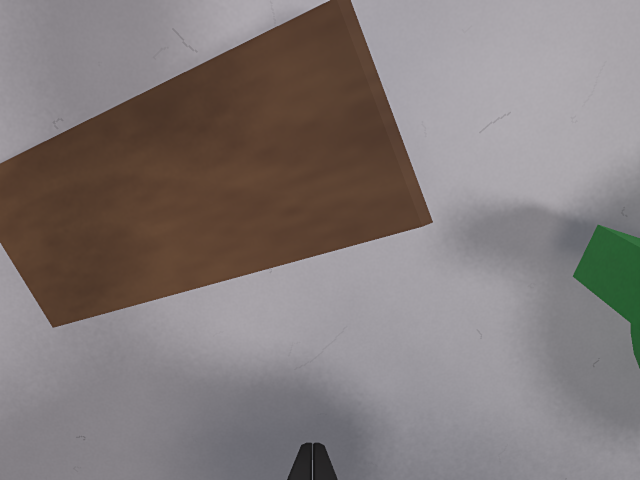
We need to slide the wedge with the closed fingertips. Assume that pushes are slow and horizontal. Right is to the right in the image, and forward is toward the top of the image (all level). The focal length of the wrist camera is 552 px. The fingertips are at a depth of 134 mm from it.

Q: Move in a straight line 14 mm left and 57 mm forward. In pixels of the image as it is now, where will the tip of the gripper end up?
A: (245, 222)

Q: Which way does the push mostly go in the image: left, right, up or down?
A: up

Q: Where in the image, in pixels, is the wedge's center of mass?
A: (230, 168)

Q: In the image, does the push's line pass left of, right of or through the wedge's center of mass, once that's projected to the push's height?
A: Through it

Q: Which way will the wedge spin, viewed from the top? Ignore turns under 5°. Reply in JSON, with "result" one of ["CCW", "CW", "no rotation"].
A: {"result": "no rotation"}

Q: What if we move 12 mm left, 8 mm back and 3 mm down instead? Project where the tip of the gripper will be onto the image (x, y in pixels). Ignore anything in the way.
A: (264, 469)
